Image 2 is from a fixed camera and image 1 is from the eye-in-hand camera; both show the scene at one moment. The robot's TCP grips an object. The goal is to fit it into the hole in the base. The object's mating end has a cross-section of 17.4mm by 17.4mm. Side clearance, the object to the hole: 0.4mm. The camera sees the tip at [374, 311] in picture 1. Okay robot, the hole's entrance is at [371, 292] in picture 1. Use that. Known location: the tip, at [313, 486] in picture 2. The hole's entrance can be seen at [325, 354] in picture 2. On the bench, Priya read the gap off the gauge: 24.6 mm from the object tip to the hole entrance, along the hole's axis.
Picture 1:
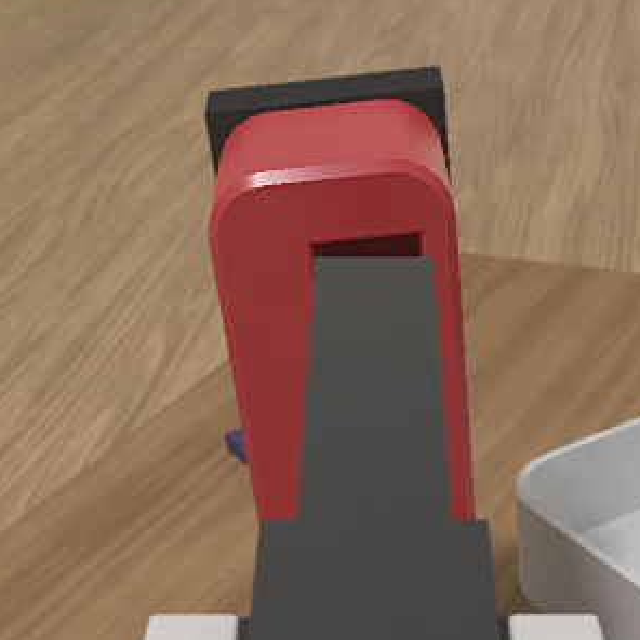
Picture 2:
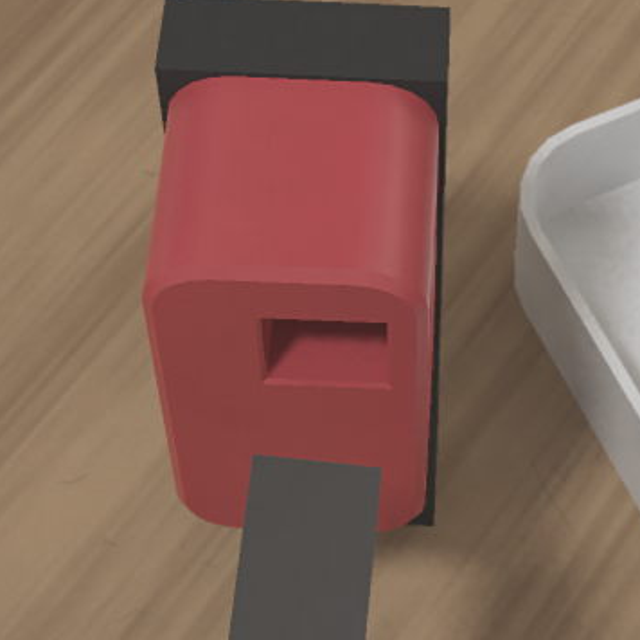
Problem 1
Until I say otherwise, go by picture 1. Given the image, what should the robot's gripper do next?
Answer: Tilt the object's back end 3° toward the viewer, pivoting on its tip. Twist it 6° anticlockwise, as seen from its back end. Shift the object 7.1 mm away from the viewer. Then guide it straight in.
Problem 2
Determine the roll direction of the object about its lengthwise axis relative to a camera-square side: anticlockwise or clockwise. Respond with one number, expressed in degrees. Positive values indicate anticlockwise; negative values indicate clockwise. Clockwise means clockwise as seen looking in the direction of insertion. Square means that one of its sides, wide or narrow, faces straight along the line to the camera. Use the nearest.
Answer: 0
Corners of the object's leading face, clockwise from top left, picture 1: [314, 257], [433, 257], [430, 363], [318, 363]
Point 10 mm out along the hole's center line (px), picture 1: [373, 316]
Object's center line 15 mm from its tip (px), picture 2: [301, 591]
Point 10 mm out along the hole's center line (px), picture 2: [319, 415]
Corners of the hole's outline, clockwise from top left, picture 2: [259, 320], [386, 325], [387, 386], [266, 382]
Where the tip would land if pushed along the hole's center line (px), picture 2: [326, 329]
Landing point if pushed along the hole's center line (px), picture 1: [370, 250]
